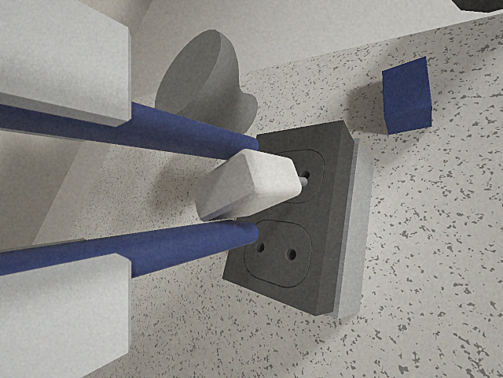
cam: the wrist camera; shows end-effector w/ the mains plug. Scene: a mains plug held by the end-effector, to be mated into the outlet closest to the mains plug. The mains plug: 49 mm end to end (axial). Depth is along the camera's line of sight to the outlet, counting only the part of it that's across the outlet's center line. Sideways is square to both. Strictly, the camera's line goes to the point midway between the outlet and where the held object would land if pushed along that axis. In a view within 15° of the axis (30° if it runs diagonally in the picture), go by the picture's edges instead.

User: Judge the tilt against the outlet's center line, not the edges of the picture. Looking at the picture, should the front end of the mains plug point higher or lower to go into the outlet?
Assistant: lower
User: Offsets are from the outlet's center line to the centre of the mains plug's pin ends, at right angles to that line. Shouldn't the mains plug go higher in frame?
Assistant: Yes
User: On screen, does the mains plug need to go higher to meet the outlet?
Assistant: Yes
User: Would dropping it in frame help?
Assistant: No
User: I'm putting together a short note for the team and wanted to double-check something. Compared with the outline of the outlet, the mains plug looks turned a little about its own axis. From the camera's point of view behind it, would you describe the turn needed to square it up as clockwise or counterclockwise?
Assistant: Clockwise
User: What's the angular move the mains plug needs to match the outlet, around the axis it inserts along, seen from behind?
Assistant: 23 degrees clockwise
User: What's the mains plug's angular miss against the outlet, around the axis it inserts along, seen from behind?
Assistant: 23 degrees counterclockwise
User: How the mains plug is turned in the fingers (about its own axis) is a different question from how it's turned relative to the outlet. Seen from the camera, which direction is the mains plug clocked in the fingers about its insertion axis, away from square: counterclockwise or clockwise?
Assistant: counterclockwise
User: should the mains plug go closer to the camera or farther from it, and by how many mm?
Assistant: farther from the camera, 9.5 mm
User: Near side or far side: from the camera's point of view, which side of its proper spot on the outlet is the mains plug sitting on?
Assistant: Near side
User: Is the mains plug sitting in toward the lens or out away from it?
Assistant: in
